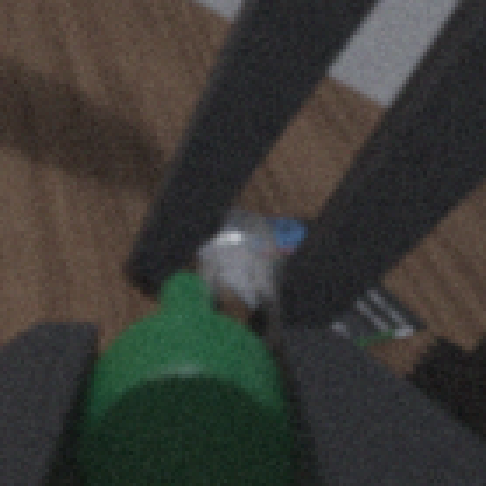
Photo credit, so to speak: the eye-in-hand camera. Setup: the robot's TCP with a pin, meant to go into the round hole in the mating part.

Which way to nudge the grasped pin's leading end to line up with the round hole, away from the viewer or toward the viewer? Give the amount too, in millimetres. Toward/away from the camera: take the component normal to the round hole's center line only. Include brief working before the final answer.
Tip at (186, 297), round hole at (239, 326)
Gap along the axis ≈ 0.2 mm
Pushed straight in, it lands at (186, 297)
Its miss has a component of 30.4 px toward the viewer
Scale that way ≈ 8.51 px/mm
Offset = 30.4 / 8.51 = 3.6 mm
Answer: 3.6 mm away

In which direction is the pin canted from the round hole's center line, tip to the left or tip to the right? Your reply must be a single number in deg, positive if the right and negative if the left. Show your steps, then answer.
Tip at (186, 297)
30 mm back along its center line: (186, 406)
If it were straight, that would be at (182, 406)
The difference has a component of 4.8 px to the right
At about 11.62 px/mm, that's 4.8 / 11.62 = 0.4 mm
Its rear end leans asin(0.4 / 30) = 1° that way, so its tip points to the left
Answer: -1

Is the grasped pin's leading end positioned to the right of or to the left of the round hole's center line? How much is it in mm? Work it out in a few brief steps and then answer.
Tip at (186, 297), round hole at (239, 326)
Gap along the axis ≈ 0.2 mm
Pushed straight in, it lands at (186, 297)
Its miss has a component of 52.5 px to the left
Scale that way ≈ 8.97 px/mm
Offset = 52.5 / 8.97 = 5.9 mm
Answer: 5.9 mm left
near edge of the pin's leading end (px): (185, 272)
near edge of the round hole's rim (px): (239, 297)
